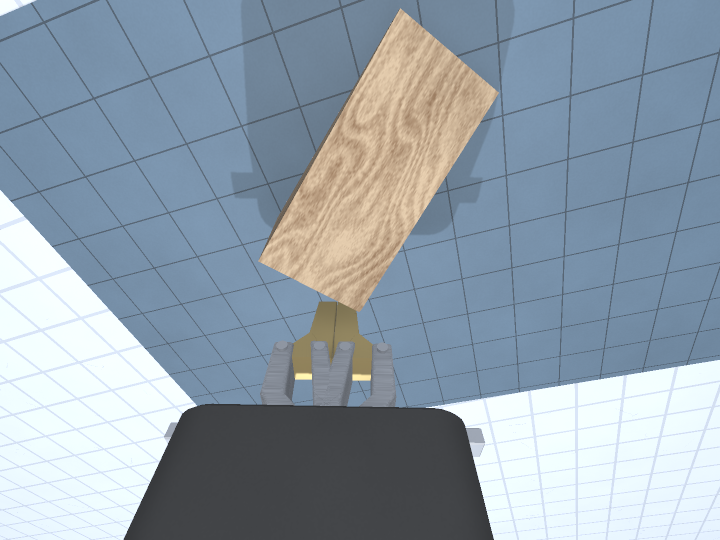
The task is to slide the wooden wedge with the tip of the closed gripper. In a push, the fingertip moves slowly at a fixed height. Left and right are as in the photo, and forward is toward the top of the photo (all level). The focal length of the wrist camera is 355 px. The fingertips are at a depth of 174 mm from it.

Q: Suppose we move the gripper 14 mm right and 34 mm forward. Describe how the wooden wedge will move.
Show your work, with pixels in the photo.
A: The push goes from [337, 312] to [367, 252].
In the photo, it goes mostly up.
The center of mass is at [358, 197]. Projected to the push's height, it's at [357, 206].
The push's line passes right of the center of mass.
Pushing up, right of the center of mass, turns it counterclockwise.
Answer: It slides, and turns counterclockwise by about 15° (seen from above).
